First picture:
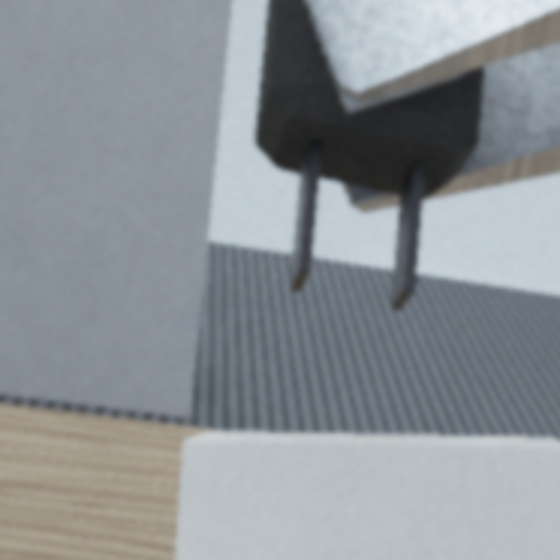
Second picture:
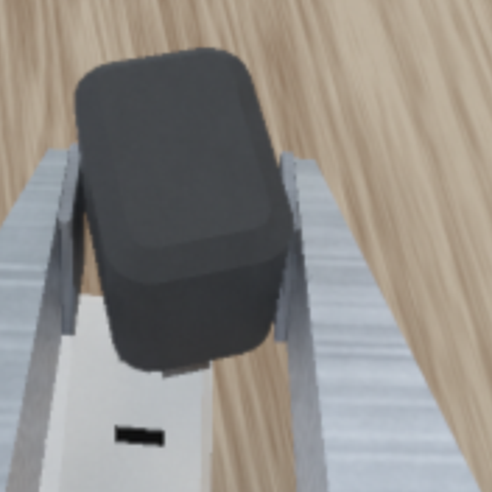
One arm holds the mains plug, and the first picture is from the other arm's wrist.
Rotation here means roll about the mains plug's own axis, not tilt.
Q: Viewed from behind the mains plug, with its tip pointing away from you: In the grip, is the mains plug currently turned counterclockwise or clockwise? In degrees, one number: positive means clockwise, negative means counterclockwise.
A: -14.4

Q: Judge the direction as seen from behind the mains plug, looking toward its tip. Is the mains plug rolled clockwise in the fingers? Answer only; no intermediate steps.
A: No

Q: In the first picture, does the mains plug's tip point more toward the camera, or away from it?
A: Toward

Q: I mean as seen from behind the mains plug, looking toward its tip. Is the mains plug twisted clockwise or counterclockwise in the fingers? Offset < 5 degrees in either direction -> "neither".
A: Counterclockwise
